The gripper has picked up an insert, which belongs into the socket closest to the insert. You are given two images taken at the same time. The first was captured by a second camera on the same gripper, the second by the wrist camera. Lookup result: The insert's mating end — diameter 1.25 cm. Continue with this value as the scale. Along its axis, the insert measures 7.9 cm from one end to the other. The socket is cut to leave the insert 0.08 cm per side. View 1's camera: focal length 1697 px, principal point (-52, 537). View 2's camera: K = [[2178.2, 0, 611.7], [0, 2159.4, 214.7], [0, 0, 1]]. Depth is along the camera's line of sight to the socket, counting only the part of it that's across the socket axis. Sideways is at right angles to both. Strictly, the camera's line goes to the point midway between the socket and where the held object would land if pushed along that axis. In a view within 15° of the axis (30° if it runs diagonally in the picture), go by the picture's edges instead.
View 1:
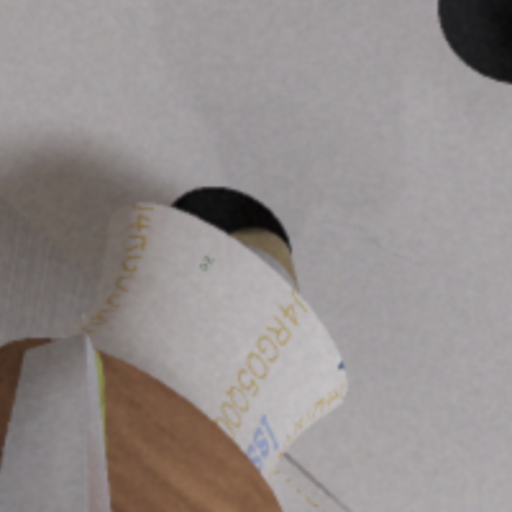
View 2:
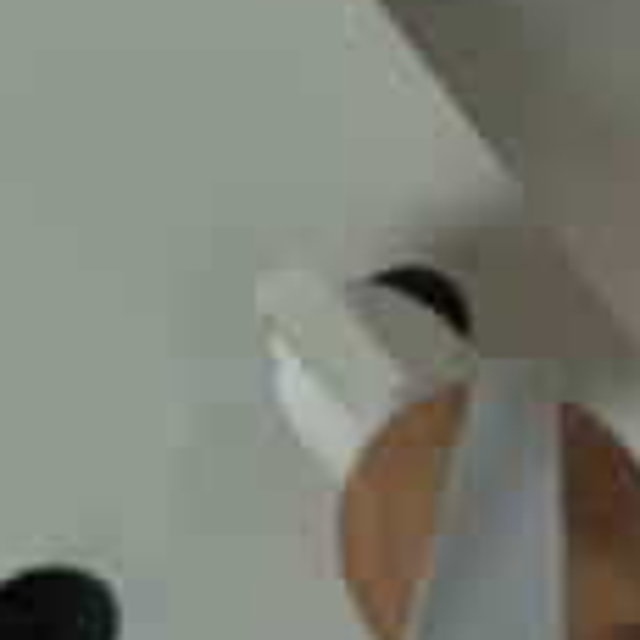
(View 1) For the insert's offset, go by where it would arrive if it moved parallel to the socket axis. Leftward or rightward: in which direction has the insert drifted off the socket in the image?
Rightward
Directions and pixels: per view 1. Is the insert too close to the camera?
Yes.
